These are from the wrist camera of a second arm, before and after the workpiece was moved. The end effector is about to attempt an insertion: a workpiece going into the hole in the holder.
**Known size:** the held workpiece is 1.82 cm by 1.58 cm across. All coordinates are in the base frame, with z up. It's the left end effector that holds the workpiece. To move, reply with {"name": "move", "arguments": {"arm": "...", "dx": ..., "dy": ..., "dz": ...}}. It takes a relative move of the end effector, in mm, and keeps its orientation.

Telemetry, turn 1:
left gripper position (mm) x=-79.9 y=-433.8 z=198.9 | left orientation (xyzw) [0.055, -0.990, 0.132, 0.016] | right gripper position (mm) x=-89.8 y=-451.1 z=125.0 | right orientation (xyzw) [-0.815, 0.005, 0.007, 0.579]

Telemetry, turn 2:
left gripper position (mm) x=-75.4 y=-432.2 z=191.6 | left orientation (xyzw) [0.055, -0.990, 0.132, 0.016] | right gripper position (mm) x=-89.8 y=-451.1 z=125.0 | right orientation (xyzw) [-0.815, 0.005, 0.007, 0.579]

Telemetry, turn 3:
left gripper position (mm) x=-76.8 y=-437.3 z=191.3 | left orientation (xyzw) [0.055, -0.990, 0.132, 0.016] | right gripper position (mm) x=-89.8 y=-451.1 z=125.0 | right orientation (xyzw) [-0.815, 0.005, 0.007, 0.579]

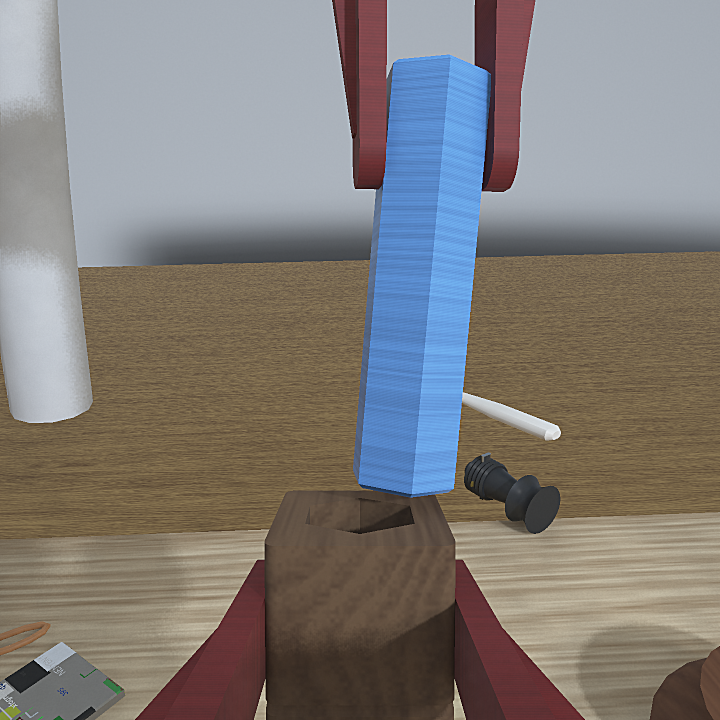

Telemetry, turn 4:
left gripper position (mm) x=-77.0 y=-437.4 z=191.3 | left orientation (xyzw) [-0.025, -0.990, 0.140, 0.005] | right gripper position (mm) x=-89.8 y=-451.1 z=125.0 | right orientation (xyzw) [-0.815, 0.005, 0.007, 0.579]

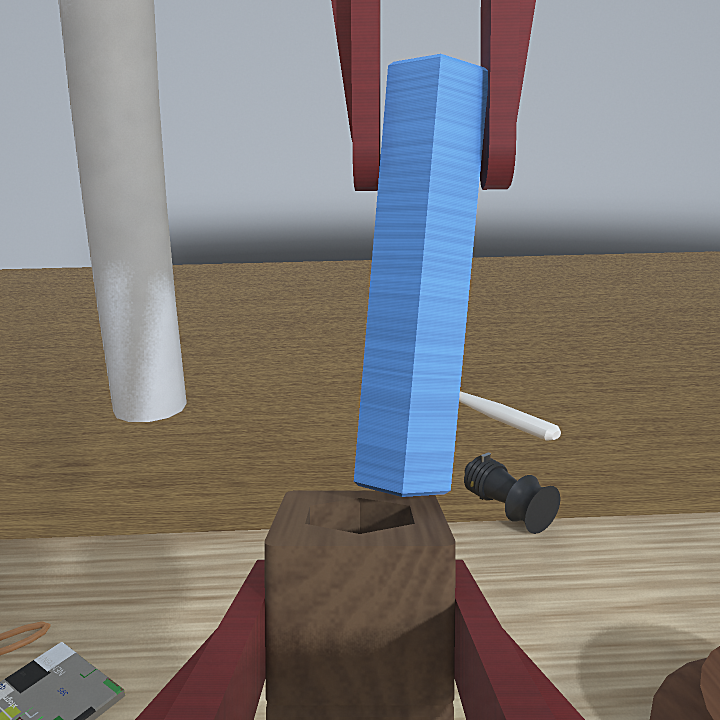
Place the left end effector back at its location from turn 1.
{"name": "move", "arguments": {"arm": "left", "dx": -2.9, "dy": 3.6, "dz": 7.6}}

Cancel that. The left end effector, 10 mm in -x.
{"name": "move", "arguments": {"arm": "left", "dx": -10.0, "dy": 0.0, "dz": 0.0}}
